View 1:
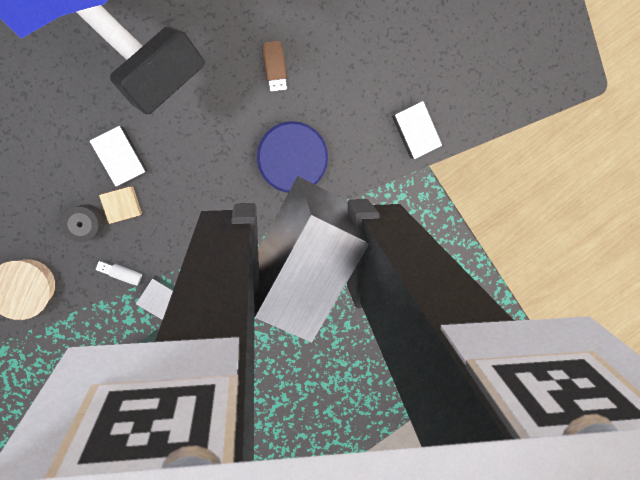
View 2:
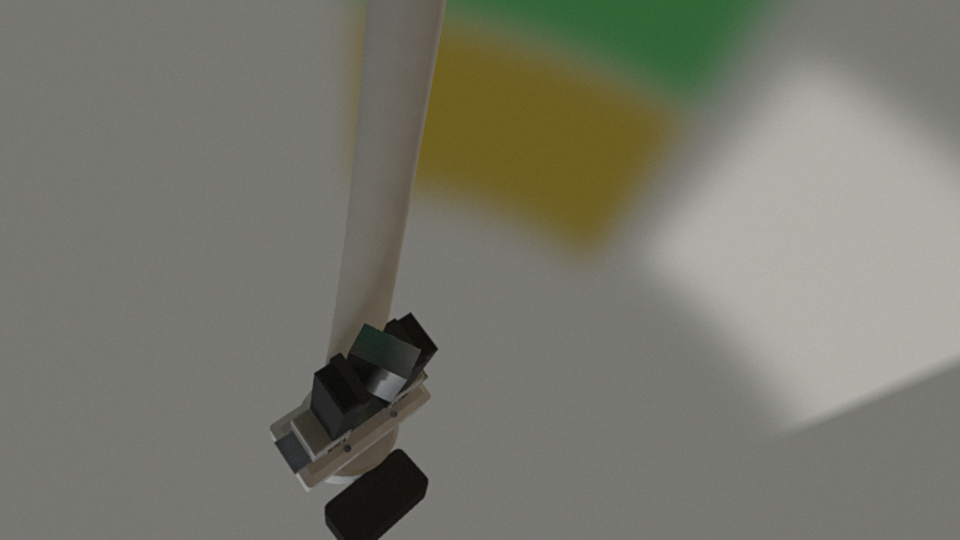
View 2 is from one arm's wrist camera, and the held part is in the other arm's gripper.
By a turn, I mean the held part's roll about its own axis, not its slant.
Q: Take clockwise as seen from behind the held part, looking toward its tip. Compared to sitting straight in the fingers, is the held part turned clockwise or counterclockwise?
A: clockwise
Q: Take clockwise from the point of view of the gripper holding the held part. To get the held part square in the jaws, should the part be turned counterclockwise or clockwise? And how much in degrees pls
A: counterclockwise, 29.2°
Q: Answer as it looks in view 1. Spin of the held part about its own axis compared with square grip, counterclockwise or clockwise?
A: clockwise
